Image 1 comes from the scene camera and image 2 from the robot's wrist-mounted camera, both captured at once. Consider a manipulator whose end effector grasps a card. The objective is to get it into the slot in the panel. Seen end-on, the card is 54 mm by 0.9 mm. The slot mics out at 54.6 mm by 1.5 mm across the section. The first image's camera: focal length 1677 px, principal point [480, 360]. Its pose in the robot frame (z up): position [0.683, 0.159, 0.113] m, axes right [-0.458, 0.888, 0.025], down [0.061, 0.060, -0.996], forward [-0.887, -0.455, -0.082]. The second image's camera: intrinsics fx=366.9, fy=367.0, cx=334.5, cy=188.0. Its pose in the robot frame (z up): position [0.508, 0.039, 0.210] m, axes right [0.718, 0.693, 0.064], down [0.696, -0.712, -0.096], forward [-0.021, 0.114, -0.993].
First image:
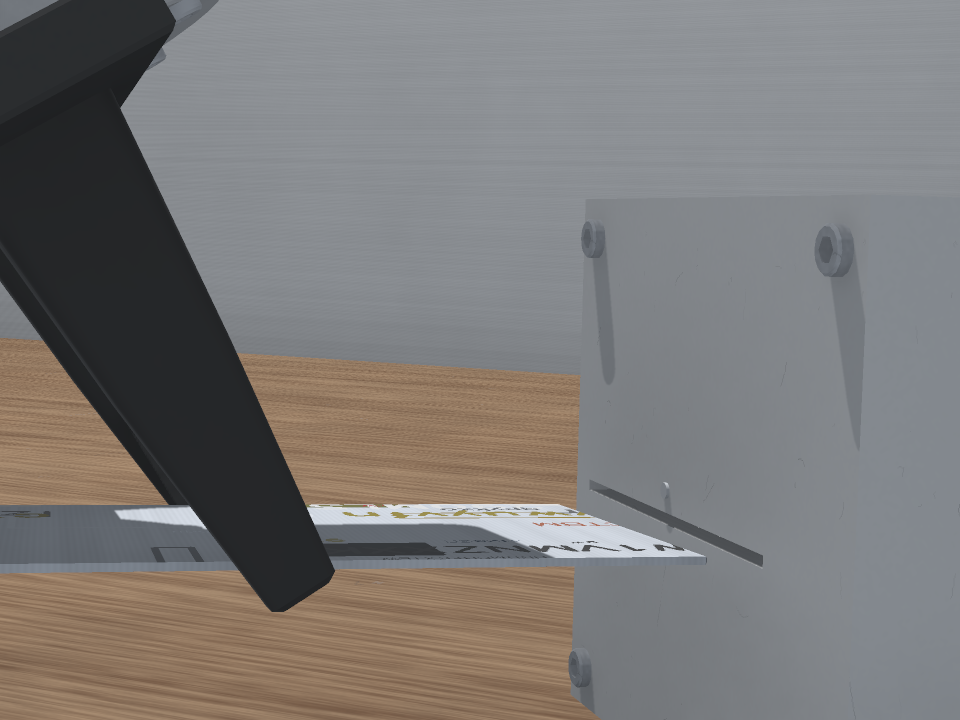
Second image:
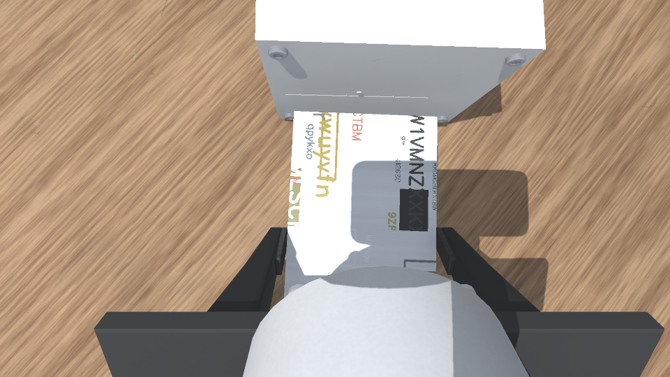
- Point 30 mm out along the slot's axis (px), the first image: [435, 525]

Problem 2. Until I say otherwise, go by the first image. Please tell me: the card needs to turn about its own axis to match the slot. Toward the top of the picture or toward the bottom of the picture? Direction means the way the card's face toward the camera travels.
Down

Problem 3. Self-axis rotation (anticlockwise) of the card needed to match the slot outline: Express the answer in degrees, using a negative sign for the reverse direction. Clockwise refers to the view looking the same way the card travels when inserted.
-4

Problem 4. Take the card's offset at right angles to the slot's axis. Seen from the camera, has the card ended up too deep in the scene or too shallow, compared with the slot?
Too shallow

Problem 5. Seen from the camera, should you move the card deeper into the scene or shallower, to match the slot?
Deeper

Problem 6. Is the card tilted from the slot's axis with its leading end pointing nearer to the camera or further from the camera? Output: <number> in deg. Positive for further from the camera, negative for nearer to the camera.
-2

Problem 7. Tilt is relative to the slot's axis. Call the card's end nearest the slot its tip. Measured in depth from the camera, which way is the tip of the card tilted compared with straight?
Toward the camera
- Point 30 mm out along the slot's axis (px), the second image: [358, 174]
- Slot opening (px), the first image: [665, 518]
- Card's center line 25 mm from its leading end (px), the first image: [425, 531]
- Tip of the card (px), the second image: [365, 113]

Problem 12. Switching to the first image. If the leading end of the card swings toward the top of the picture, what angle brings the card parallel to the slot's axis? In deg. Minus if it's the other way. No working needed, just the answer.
+1
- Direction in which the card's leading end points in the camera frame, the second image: [0.04, -0.99, 0.11]
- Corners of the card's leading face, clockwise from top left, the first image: [561, 504], [702, 554], [702, 563], [561, 511]
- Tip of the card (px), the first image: [623, 530]

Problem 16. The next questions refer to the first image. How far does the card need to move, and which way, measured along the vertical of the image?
1 mm toward the top
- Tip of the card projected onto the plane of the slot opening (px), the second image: [365, 96]
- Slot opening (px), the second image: [358, 95]
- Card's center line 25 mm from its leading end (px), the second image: [363, 179]
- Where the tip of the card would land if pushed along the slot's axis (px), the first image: [674, 528]
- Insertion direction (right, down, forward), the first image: [0.96, 0.00, 0.29]
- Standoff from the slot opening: 7 mm
